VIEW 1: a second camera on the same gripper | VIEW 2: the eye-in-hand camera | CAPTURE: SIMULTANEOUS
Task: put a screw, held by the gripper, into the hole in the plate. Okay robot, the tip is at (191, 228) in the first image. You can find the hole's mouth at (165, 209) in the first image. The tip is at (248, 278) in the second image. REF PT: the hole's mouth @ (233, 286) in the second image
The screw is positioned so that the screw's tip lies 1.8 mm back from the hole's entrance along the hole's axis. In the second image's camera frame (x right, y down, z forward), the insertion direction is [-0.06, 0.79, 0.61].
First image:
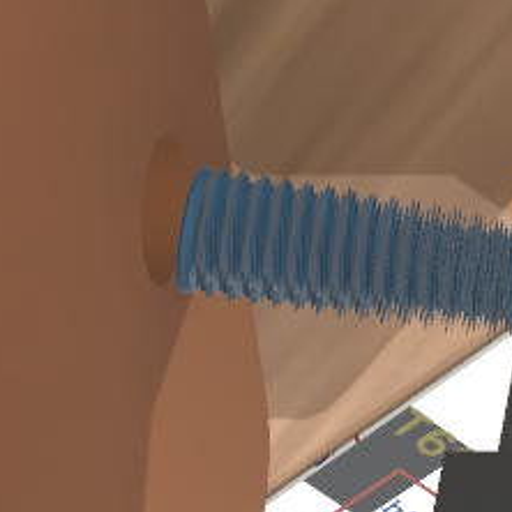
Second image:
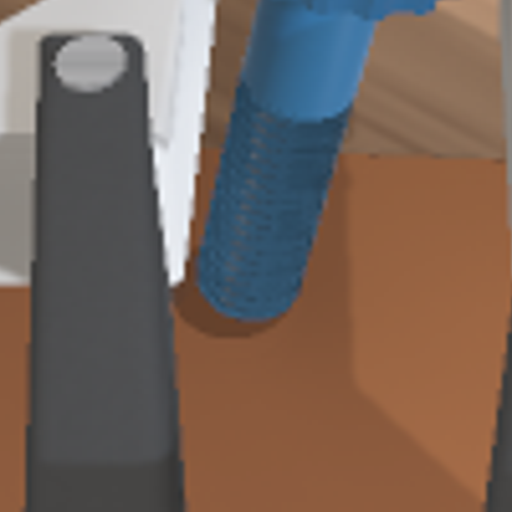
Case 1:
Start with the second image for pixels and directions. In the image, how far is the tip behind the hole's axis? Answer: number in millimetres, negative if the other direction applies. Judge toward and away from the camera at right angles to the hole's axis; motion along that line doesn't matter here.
-1
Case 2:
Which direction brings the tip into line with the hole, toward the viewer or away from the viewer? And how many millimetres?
away, 1 mm
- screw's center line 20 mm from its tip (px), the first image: (460, 270)
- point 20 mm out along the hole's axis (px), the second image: (234, 139)
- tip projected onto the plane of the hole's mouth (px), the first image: (166, 227)
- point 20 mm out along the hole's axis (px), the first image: (436, 222)
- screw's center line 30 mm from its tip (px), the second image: (306, 50)
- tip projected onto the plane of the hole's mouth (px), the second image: (247, 291)
